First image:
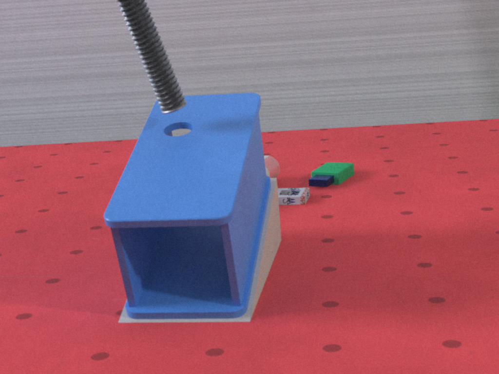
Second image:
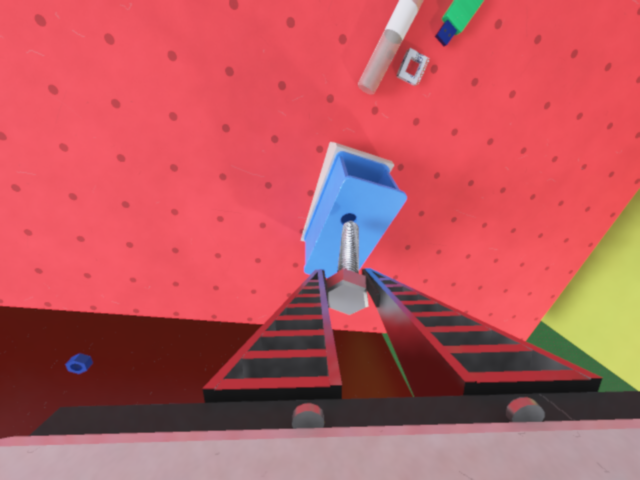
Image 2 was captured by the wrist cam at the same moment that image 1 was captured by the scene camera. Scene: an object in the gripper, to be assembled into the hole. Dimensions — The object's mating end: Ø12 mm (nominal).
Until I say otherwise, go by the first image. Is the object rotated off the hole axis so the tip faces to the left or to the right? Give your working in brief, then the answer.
Tip at (174, 108)
30 mm back along its center line: (148, 43)
If it were straight, that would be at (163, 43)
The difference has a component of 14.6 px to the left
At about 2.42 px/mm, that's 14.6 / 2.42 = 6.0 mm
Its back end leans asin(6.0 / 30) = 12° that way, so its tip points to the right
Final answer: right
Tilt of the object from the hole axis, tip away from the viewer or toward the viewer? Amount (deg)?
toward, 11 deg
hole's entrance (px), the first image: (178, 129)
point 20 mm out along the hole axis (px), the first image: (170, 87)
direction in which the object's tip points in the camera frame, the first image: [0.33, 0.87, 0.35]
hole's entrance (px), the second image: (348, 220)
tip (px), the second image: (350, 228)
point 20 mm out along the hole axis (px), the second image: (352, 237)
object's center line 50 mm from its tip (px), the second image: (348, 269)
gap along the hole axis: 10.1 mm
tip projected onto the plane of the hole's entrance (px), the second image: (348, 219)
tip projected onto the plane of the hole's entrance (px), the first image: (178, 129)
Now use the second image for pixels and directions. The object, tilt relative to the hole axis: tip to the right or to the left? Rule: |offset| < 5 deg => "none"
right
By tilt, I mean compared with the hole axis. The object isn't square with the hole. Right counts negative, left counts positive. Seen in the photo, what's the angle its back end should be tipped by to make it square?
-7°
